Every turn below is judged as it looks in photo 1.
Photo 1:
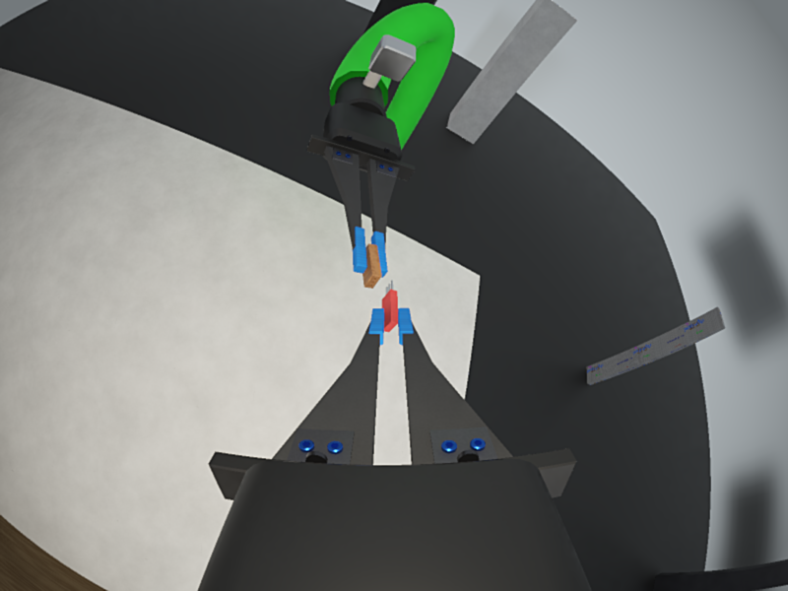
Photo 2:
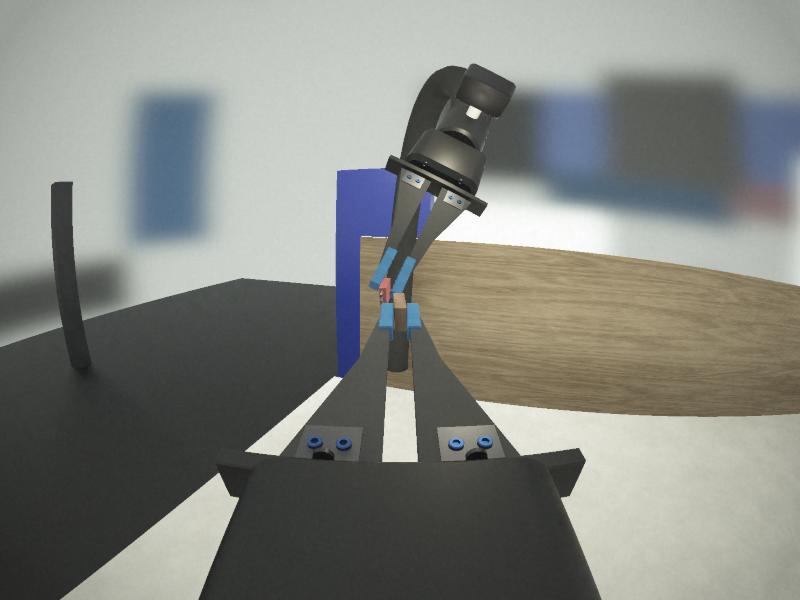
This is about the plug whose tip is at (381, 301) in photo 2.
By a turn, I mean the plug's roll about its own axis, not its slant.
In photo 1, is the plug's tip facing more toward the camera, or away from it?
Away

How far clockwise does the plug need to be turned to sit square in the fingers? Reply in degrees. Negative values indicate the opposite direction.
-27
